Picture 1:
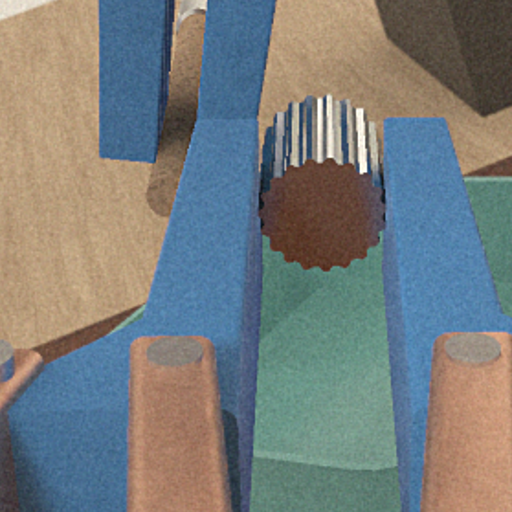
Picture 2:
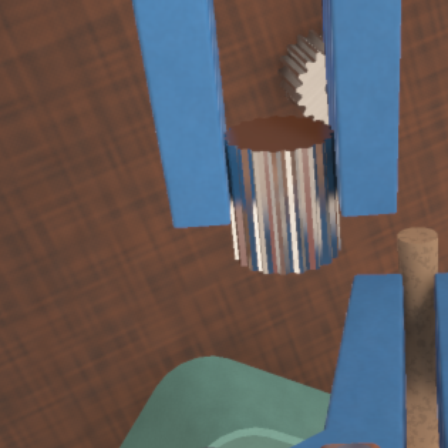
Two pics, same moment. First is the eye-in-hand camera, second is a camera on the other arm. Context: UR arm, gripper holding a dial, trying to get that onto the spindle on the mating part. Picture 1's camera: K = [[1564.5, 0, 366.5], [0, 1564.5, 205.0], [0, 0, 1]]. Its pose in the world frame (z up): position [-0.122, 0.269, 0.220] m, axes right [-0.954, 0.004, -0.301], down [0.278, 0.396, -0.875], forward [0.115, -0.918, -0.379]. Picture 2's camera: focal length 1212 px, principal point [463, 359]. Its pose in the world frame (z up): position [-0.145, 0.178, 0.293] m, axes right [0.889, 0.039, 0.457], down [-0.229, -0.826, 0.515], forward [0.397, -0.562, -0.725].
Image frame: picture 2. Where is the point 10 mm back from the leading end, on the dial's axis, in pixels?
[282, 181]

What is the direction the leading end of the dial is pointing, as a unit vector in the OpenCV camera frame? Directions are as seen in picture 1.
[-0.03, -0.47, 0.88]

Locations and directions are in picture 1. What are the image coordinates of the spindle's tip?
[169, 197]

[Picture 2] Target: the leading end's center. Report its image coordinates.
[288, 251]

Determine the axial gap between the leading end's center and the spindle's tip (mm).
2

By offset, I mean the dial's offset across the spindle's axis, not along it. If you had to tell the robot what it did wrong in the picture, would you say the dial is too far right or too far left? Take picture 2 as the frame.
I'd say it's too far left.

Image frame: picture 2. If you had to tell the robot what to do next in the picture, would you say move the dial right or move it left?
I'd say move it right.

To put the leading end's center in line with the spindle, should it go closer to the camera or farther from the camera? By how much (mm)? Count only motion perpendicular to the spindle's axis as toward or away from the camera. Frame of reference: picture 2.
9 mm farther

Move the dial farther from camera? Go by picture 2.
Yes

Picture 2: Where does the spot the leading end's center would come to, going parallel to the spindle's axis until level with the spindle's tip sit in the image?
[289, 267]

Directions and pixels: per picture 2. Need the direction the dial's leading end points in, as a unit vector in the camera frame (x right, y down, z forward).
[0.00, 0.87, 0.50]

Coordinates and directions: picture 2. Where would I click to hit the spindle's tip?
[417, 235]

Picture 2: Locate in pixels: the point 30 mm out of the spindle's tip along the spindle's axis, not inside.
[412, 21]

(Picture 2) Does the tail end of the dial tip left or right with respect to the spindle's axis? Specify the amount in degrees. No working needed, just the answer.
0°

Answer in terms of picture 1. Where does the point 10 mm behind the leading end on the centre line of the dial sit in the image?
[322, 188]

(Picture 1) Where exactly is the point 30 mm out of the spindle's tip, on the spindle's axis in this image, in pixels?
[146, 333]

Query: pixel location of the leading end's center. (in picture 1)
[322, 148]

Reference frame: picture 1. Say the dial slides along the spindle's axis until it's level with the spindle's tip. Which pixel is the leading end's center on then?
[322, 140]
